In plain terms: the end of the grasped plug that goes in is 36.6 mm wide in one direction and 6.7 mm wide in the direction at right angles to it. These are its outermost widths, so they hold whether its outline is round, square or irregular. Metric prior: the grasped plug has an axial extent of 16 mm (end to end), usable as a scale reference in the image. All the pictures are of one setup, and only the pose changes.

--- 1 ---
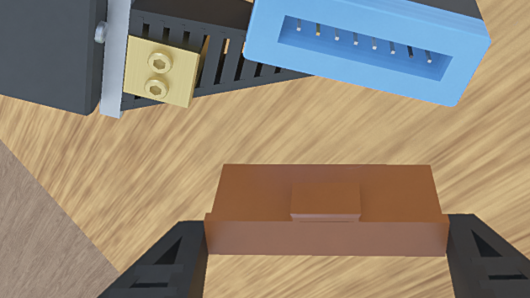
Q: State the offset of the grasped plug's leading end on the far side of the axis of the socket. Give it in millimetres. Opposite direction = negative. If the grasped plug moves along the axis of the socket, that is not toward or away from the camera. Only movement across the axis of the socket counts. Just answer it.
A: +6.8
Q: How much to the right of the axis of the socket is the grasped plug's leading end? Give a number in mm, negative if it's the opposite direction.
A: -8.7
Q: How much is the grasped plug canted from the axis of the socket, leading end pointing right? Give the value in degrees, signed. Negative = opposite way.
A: 0
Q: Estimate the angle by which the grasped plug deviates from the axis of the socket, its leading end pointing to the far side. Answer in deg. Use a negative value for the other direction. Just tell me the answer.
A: +9
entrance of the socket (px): (365,49)

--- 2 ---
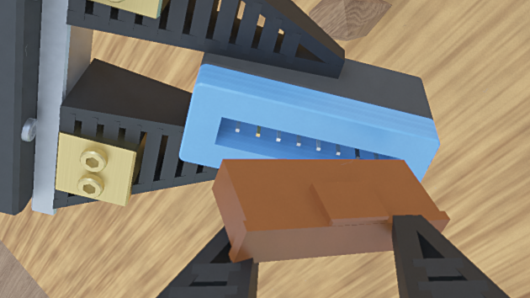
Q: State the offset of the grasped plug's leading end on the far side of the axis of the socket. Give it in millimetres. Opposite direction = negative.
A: -5.8
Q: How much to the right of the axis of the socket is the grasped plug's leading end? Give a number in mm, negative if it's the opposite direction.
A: +1.0
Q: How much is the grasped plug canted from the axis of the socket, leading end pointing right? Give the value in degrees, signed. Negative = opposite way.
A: -21
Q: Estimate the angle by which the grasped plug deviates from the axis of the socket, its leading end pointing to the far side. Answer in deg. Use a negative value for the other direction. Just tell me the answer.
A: -7
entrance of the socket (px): (308,151)

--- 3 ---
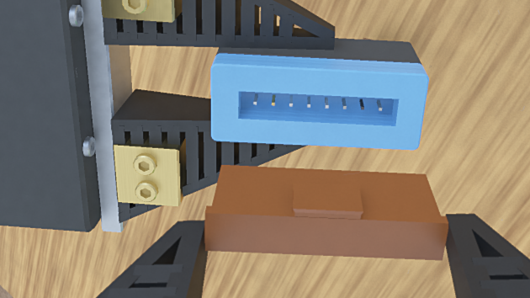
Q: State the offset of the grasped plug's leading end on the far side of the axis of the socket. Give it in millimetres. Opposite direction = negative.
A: +0.1
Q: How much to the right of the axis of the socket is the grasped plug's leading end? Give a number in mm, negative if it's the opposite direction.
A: +0.1
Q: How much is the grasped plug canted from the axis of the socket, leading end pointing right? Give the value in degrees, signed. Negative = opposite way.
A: 0
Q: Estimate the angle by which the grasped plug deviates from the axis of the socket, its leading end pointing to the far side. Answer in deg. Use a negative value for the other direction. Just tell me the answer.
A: 0
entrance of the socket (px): (318,108)

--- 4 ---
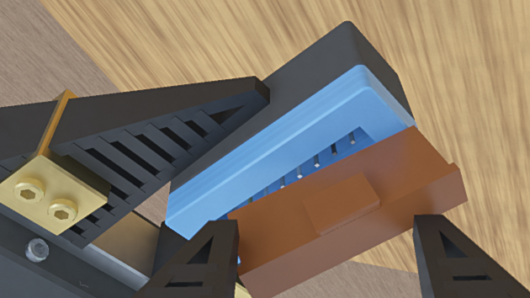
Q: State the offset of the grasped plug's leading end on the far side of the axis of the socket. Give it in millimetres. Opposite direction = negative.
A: -4.8
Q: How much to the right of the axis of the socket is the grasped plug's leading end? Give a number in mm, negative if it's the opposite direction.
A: +6.6
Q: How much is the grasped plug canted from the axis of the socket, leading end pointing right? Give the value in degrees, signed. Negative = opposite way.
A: -12
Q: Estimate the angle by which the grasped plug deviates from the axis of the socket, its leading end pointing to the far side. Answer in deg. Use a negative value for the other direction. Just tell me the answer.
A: +7
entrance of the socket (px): (291,187)

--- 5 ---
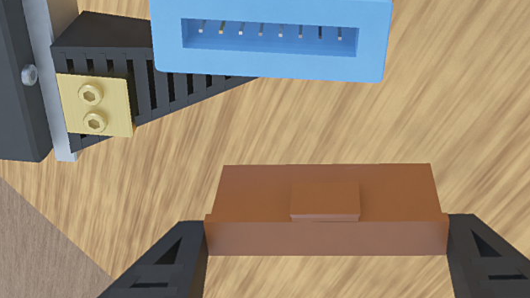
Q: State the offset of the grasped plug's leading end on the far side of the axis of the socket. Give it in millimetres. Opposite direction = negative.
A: +12.8
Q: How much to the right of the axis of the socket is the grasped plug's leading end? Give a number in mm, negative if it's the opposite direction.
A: +12.5
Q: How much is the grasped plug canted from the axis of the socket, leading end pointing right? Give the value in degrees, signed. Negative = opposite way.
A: +1
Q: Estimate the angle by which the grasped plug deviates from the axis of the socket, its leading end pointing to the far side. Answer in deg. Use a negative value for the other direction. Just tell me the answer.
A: +2
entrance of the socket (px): (269,38)
